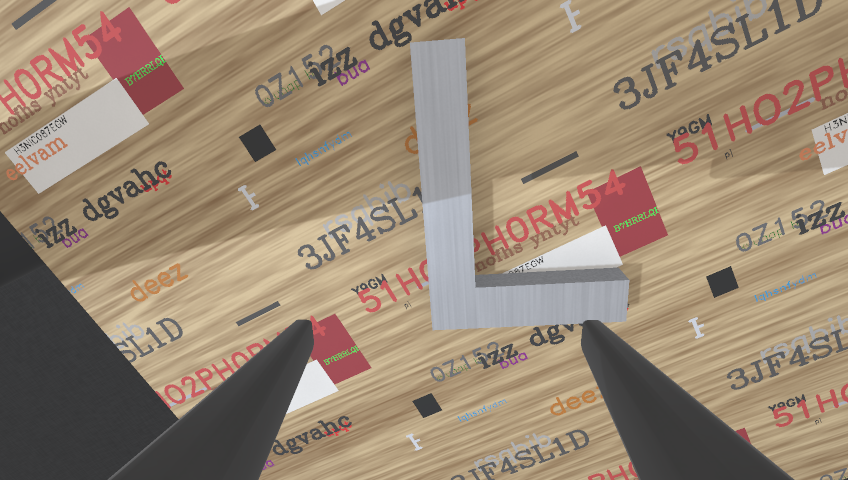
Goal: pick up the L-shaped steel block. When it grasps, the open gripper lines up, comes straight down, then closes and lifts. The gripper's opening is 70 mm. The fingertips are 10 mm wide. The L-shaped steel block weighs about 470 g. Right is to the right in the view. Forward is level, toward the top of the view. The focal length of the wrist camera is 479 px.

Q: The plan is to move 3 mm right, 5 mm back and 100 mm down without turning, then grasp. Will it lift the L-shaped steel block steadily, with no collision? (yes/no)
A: yes

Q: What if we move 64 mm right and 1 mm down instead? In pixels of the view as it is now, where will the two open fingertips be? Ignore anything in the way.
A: [556, 335] and [834, 336]

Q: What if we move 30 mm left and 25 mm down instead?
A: [239, 289] and [461, 289]

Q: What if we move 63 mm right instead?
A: [553, 338] and [833, 338]

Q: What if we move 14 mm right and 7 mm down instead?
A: [371, 320] and [628, 320]
